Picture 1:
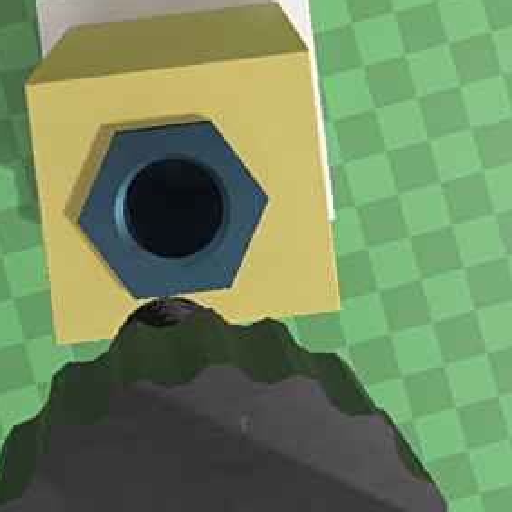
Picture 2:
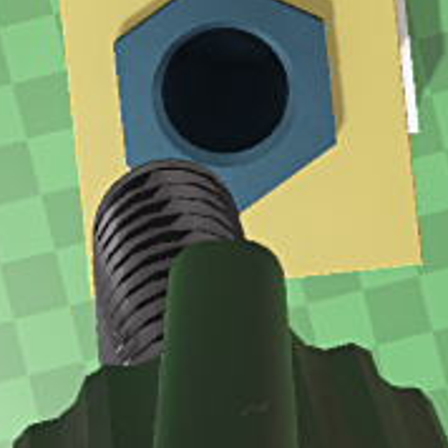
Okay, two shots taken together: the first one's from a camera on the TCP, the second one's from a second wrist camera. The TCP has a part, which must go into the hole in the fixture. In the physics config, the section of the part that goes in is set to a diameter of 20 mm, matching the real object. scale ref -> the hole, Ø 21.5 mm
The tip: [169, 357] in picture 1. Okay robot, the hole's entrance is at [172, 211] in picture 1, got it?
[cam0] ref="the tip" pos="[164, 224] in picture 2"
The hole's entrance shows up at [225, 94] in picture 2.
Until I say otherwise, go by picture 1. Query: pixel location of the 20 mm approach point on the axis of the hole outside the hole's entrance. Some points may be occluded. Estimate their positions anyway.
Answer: [170, 254]
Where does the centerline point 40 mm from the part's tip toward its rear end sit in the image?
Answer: [192, 493]
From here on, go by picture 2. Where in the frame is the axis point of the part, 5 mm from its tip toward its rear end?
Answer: [168, 248]
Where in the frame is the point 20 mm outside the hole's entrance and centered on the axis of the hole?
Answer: [224, 150]
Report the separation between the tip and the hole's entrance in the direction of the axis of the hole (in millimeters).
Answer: 40.5 mm
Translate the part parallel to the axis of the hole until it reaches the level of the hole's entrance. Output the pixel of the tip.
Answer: [178, 95]
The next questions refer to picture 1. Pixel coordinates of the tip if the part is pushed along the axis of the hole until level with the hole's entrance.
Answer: [174, 248]
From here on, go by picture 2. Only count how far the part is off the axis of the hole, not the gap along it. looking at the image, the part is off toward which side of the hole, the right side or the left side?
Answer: the left side
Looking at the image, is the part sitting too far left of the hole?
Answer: Yes
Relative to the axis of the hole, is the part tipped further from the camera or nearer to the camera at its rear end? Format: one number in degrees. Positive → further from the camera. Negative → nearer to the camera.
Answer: +5.1
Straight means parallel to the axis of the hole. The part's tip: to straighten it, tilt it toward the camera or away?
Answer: Away, by 5.1°.
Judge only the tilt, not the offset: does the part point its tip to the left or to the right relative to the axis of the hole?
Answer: left
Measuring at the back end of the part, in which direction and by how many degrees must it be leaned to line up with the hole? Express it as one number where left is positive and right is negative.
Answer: +9.5°
